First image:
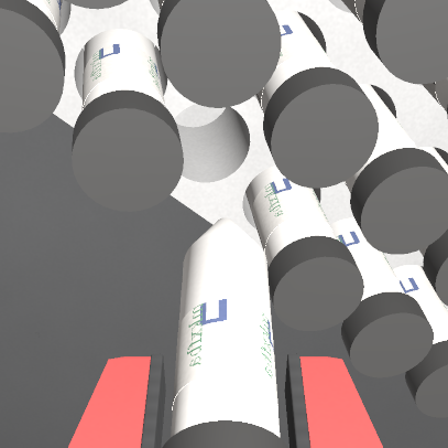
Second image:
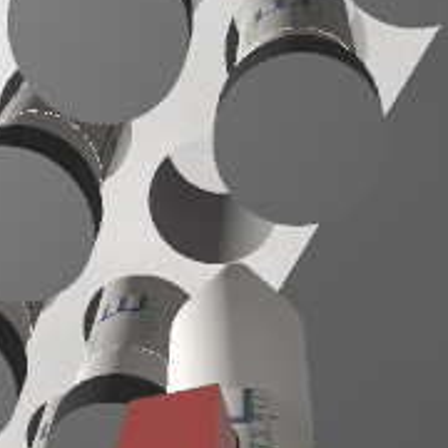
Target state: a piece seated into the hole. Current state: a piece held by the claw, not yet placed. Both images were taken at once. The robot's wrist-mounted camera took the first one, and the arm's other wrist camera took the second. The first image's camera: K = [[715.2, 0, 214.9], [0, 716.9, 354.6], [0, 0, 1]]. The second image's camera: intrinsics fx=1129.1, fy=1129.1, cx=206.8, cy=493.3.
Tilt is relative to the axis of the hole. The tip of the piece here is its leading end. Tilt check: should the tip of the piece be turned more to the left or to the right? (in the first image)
left

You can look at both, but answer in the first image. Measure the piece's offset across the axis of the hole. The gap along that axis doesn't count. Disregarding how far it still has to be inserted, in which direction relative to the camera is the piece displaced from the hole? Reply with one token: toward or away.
away

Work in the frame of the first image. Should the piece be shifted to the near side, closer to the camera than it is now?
Yes
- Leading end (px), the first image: (225, 226)
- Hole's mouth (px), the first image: (207, 143)
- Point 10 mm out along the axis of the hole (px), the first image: (213, 166)
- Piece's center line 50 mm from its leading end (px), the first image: (225, 429)
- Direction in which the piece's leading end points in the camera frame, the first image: [0.01, -0.68, 0.74]
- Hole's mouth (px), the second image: (214, 202)
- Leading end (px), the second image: (236, 275)
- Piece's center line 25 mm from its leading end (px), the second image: (238, 409)
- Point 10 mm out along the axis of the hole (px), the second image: (210, 231)
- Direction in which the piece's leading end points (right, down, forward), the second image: [0.01, -0.68, 0.74]
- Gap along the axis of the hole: 26 mm
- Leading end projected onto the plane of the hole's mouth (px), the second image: (242, 195)
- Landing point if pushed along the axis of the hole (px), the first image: (208, 161)

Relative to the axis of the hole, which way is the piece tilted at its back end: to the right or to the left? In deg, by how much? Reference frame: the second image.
Right, 3 deg

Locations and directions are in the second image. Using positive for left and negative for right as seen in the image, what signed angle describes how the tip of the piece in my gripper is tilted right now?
3°

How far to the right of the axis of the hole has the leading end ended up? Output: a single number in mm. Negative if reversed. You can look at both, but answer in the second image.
4

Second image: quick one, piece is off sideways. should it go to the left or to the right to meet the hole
to the left
